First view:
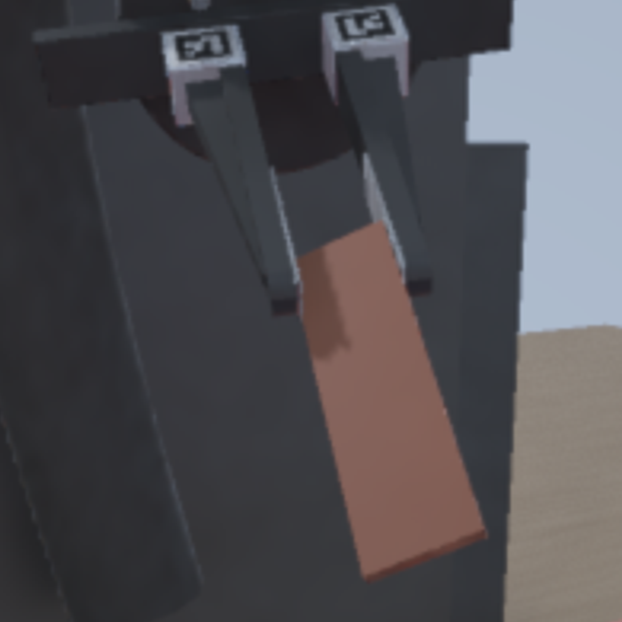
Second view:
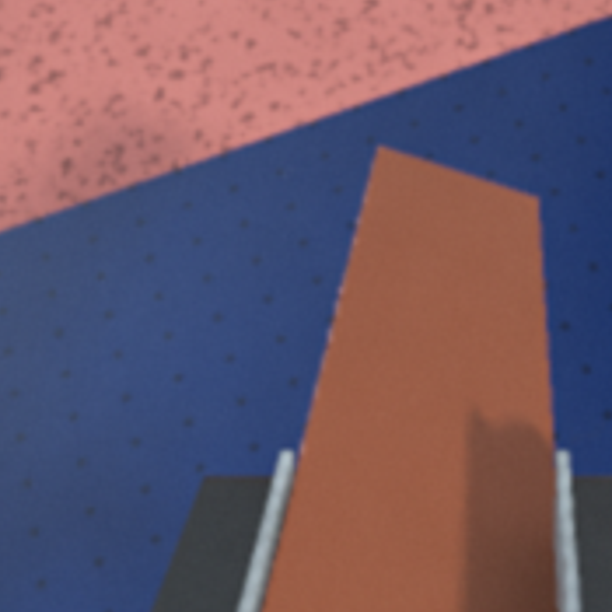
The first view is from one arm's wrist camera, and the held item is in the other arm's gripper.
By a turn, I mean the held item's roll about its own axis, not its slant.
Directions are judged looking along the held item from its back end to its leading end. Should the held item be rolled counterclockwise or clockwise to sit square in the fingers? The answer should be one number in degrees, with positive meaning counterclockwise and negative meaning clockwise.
+20
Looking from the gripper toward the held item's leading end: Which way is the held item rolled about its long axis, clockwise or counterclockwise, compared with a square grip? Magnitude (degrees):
Clockwise, 20°
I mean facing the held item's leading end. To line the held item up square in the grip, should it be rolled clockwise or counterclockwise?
Clockwise
